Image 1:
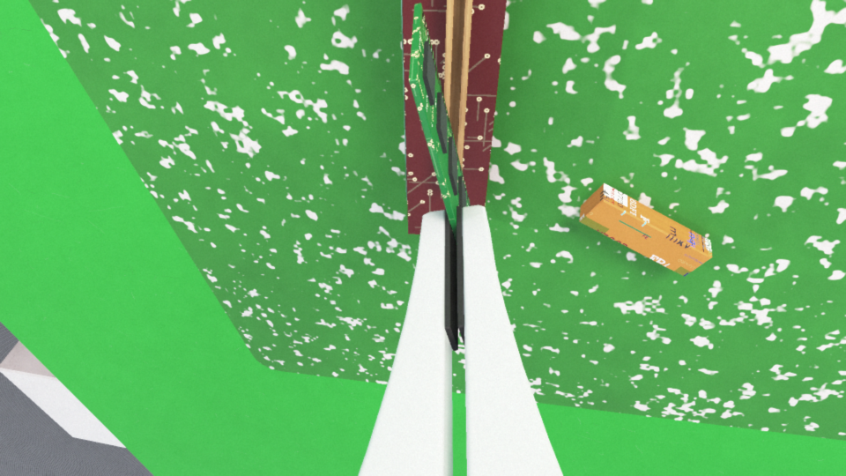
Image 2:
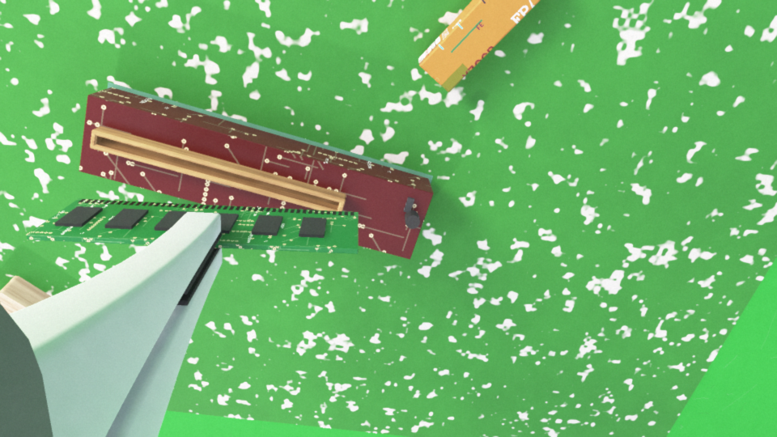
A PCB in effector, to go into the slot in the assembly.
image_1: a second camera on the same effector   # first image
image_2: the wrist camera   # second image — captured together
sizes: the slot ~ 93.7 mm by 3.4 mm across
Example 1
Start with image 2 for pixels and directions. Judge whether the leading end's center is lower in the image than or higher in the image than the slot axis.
lower
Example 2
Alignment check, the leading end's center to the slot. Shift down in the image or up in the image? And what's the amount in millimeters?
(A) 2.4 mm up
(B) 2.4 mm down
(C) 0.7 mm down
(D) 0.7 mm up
A
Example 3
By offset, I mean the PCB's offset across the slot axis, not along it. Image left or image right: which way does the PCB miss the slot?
Image right
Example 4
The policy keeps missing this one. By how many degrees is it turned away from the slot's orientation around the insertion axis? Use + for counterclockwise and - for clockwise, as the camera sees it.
13°
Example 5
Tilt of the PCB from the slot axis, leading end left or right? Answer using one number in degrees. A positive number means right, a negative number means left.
-1
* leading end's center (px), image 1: (454, 152)
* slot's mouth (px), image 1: (456, 70)
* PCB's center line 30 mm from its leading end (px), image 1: (455, 229)
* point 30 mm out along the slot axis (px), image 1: (456, 129)
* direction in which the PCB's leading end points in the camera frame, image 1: [0.03, -0.74, 0.67]
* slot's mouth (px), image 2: (220, 174)
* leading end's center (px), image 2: (221, 207)
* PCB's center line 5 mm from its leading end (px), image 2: (217, 212)
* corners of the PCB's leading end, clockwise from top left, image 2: (86, 198), (351, 211), (351, 215), (86, 203)
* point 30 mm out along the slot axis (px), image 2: (198, 200)
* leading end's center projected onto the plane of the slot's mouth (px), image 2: (240, 180)
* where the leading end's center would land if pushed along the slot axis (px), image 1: (455, 91)
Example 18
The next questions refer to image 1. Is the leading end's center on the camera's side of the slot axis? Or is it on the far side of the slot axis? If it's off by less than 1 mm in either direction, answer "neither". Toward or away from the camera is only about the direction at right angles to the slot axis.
far side
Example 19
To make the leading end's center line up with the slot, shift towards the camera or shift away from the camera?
towards
